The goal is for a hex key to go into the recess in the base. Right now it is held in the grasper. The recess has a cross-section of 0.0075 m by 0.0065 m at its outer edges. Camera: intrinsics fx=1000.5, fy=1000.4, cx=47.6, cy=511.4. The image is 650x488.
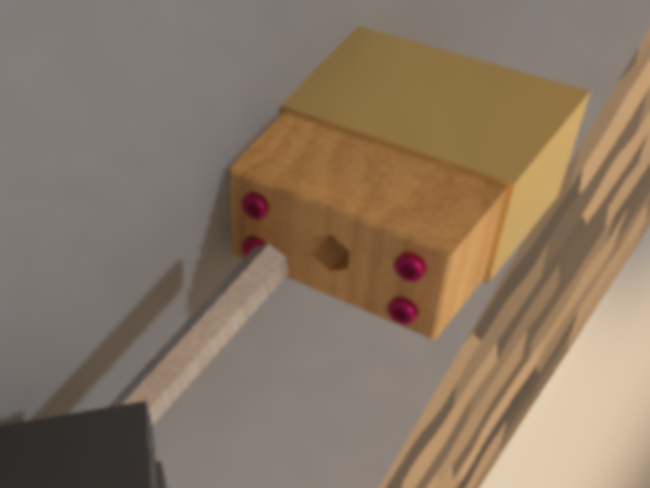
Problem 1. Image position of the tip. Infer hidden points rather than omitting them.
(272, 259)
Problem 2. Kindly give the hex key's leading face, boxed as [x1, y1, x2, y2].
[256, 242, 289, 274]
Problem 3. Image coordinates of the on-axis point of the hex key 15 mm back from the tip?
(214, 323)
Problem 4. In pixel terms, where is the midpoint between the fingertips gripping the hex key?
(78, 457)
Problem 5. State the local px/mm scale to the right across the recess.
6.4
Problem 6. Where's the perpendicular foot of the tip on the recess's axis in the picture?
(300, 286)
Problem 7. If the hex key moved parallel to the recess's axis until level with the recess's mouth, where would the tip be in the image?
(303, 225)
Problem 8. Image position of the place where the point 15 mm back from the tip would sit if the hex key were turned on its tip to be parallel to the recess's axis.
(215, 321)
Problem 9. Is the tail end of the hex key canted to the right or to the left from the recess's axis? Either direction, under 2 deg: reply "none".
none
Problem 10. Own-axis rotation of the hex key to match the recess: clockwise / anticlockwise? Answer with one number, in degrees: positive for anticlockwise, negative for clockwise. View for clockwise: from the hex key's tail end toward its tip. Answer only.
-7
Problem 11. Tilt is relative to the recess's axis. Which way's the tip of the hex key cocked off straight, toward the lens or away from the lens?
Toward
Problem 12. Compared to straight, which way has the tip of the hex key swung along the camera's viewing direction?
Toward the camera
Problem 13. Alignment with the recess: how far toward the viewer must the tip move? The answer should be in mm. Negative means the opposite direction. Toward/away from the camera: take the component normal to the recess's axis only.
-0.5
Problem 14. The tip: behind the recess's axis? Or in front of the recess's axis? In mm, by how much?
0.5 mm in front
